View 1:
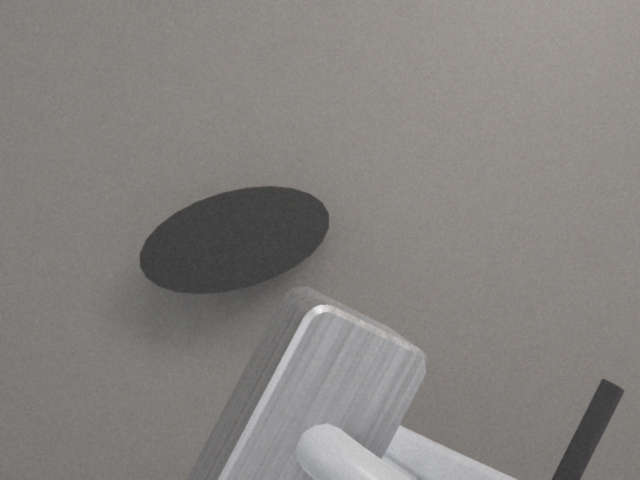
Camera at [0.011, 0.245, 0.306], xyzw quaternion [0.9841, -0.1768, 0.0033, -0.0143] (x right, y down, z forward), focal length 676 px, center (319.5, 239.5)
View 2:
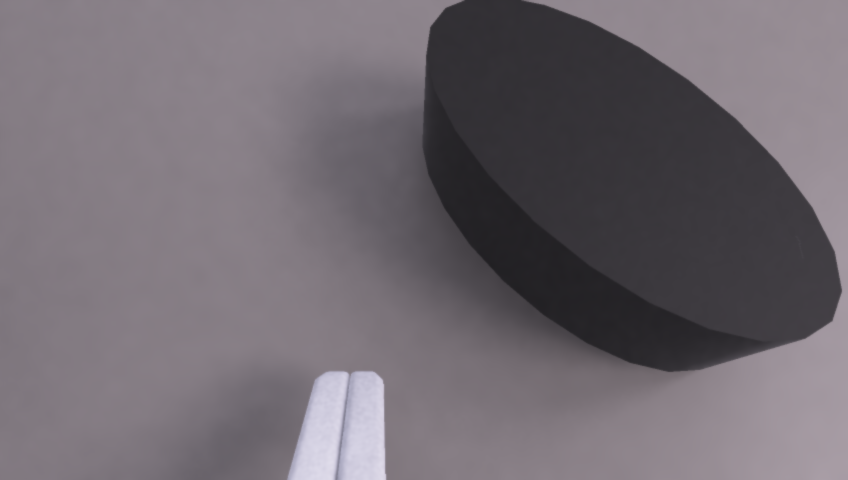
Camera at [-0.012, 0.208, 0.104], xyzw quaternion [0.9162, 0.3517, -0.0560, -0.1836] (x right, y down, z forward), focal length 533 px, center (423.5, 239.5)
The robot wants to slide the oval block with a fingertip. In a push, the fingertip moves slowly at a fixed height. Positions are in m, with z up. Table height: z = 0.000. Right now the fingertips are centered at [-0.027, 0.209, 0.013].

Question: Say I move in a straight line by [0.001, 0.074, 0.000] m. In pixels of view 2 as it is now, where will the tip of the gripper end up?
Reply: [606, 113]

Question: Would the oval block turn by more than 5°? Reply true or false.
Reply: true

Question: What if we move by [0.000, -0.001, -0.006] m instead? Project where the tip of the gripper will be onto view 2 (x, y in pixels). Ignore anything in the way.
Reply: [349, 393]

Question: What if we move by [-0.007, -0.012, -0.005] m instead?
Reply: [277, 413]
